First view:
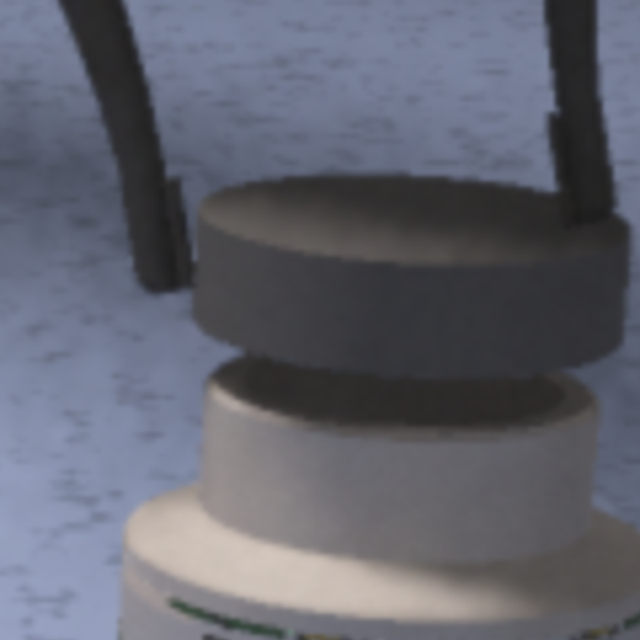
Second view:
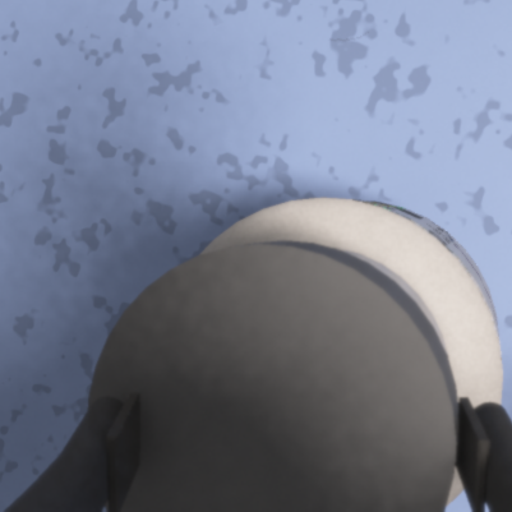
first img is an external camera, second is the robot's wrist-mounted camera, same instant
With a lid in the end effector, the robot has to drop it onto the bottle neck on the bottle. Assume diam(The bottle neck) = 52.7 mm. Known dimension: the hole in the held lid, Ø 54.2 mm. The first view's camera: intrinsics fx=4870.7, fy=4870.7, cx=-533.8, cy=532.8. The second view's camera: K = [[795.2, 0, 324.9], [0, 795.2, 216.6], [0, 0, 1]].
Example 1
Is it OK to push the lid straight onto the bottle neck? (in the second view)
Yes. It's lined up and straight, so guide it straight on.
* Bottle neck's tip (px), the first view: (401, 385)
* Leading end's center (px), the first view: (405, 326)
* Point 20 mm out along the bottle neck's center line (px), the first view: (411, 240)
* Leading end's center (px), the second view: (287, 410)
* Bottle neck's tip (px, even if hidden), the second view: (298, 398)
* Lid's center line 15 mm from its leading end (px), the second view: (262, 435)
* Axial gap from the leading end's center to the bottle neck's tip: 0.0081 m
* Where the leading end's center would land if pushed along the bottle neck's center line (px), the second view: (298, 399)
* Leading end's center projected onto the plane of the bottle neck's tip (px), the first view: (402, 385)

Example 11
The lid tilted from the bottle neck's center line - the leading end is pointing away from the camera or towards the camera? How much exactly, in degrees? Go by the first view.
0.0°
